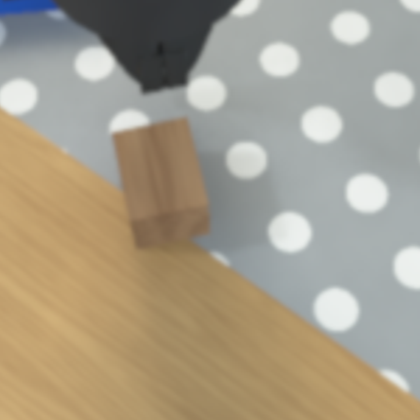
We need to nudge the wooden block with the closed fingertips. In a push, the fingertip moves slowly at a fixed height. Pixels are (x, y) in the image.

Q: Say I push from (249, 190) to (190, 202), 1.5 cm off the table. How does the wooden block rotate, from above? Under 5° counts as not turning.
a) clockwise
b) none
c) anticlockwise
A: a
